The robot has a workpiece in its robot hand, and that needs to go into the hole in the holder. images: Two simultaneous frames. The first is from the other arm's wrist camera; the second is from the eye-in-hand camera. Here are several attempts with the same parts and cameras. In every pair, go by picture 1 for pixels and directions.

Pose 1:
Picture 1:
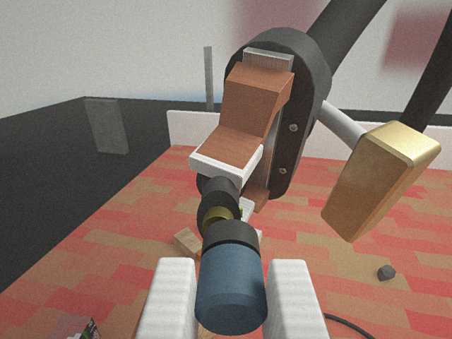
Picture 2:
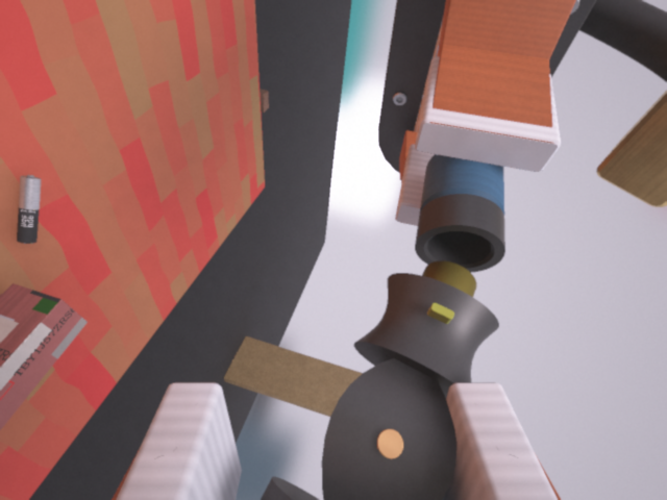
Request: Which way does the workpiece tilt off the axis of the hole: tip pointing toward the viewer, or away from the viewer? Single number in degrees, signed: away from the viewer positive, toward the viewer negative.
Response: -15
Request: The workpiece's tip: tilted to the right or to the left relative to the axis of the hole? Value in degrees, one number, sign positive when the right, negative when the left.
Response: 0
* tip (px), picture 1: (217, 230)

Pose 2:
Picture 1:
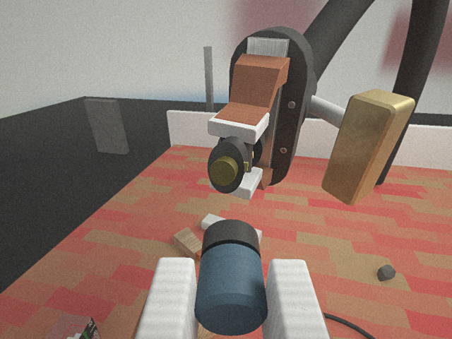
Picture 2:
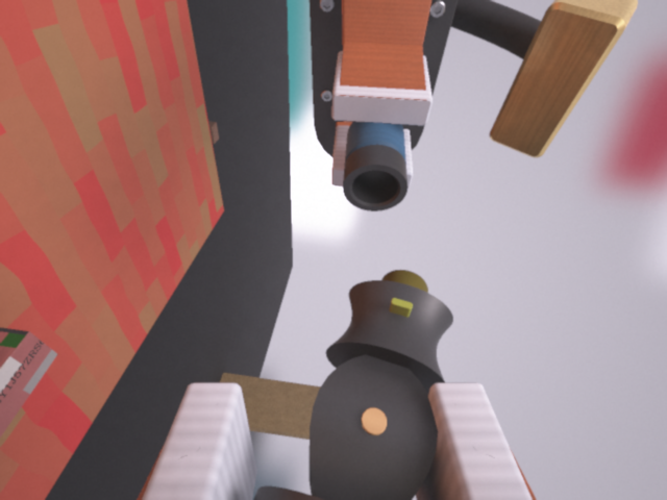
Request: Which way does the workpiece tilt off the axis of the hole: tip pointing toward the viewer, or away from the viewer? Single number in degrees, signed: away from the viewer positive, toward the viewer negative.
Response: -15
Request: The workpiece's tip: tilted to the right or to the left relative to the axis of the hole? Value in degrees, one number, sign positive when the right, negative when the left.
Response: -11
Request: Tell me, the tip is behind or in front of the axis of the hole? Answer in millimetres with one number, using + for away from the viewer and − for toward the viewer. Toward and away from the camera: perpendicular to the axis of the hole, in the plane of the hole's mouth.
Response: -7.4
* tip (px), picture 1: (222, 173)

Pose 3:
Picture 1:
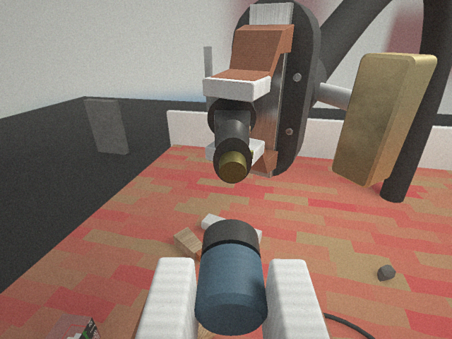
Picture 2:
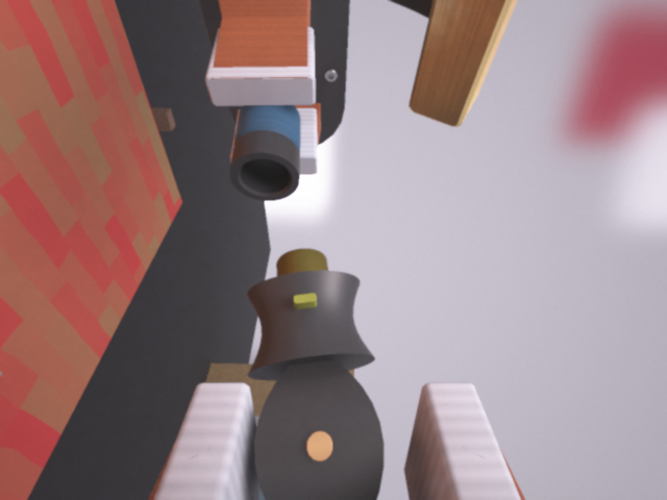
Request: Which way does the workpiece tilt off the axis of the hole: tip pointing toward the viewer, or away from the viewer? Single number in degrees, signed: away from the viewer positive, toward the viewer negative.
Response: +6
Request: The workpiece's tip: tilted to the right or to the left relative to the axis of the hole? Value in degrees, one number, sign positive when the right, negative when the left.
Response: 0
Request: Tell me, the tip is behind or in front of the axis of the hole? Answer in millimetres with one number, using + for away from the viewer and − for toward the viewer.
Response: -9.4
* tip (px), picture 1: (232, 172)

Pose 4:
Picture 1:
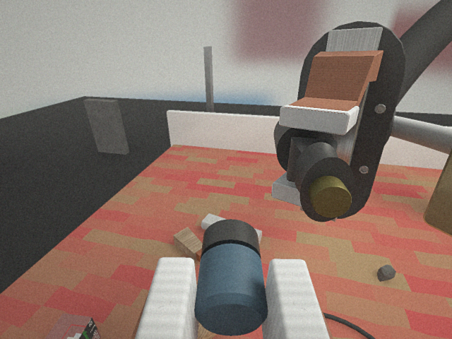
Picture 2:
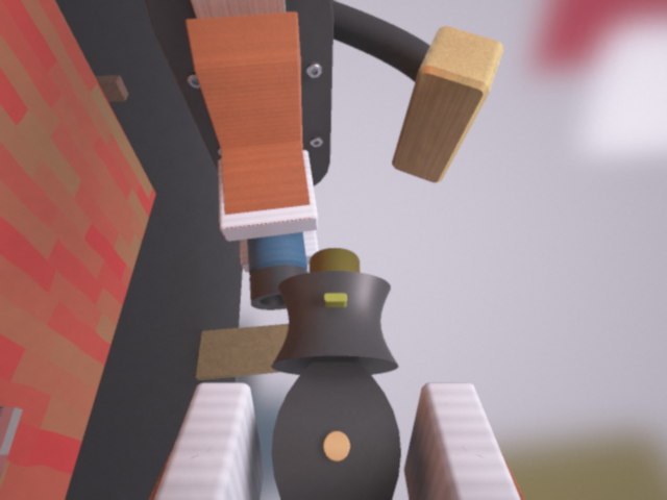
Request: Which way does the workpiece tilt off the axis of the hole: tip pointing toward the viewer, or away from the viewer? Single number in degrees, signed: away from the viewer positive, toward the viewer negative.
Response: -10
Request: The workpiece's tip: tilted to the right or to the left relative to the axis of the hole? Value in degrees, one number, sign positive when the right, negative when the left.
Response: -5
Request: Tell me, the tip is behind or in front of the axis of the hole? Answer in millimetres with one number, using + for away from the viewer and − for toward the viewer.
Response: -5.3
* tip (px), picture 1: (332, 202)

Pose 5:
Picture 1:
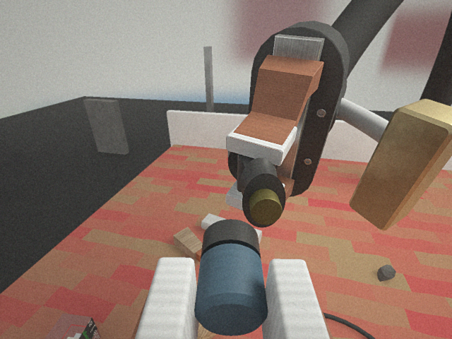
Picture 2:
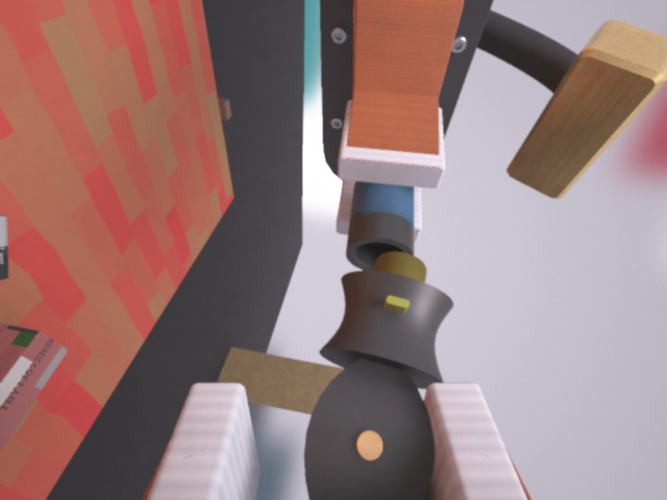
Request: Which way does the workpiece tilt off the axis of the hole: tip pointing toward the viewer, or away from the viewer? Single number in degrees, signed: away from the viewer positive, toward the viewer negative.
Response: -9
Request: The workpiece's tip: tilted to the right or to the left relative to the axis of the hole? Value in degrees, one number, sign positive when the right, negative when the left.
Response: +1
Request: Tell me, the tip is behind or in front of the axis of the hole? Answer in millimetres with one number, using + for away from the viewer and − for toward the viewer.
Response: -2.0
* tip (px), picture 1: (266, 212)
